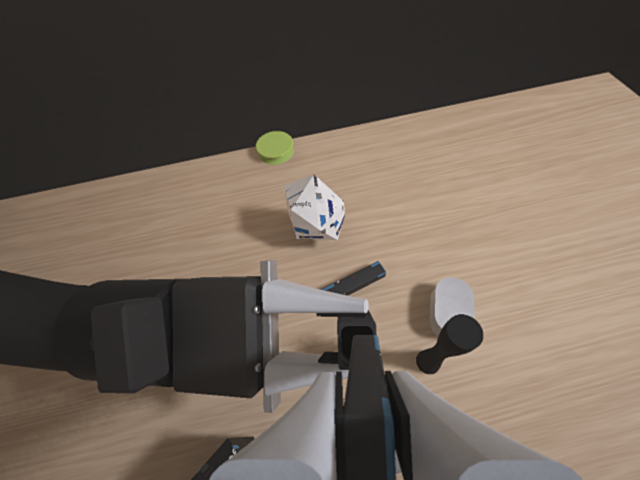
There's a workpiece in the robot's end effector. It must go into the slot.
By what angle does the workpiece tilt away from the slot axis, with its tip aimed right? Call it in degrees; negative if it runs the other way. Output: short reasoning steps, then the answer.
Tip at (366, 351)
50 mm back along its center line: (367, 394)
If it were straight, that would be at (378, 395)
The difference has a component of 10.4 px left
At about 2.97 px/mm, that's 10.4 / 2.97 = 3.5 mm
Its rear end leans asin(3.5 / 50) = 4° that way, so its tip points right
So: 4
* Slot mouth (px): (357, 346)
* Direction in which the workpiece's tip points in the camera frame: [0.14, 0.06, 0.99]
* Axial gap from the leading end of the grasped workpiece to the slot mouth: 6.7 mm
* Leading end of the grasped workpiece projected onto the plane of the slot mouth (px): (365, 347)
